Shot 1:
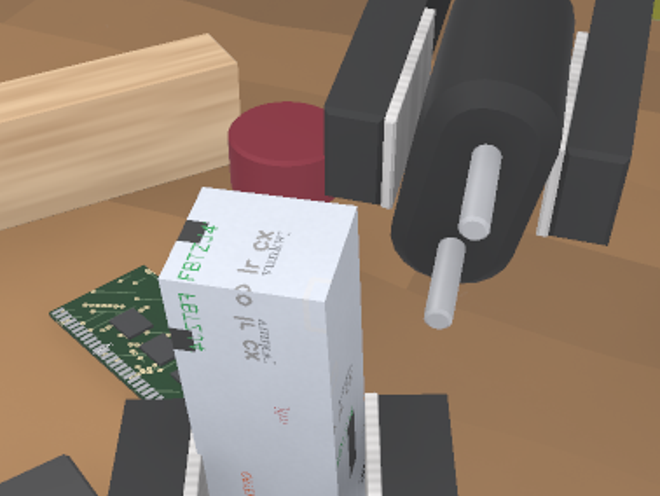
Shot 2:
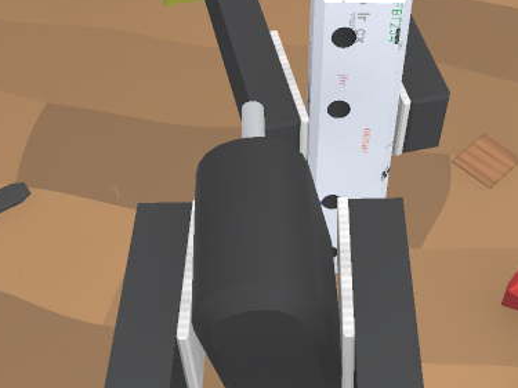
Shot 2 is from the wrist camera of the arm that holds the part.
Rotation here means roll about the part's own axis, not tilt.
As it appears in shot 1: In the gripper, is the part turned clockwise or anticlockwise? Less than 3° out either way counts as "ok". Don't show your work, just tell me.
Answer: Clockwise
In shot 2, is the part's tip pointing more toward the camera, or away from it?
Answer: Away
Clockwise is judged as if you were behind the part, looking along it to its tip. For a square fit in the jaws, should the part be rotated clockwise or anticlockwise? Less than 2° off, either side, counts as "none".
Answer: Clockwise
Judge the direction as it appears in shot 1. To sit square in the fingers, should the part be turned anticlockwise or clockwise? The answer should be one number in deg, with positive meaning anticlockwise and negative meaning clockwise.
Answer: 11
